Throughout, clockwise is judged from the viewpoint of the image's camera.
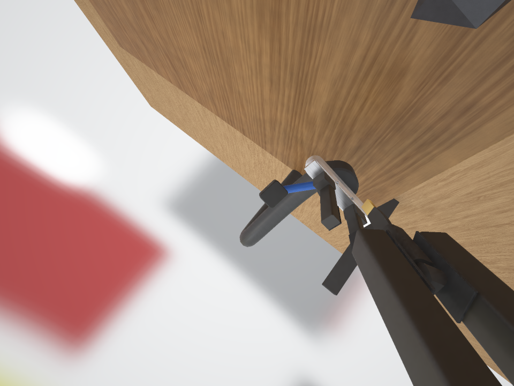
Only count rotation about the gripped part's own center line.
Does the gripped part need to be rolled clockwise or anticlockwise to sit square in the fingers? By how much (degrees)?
anticlockwise, 23°
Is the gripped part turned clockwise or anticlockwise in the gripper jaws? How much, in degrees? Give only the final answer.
clockwise, 23°
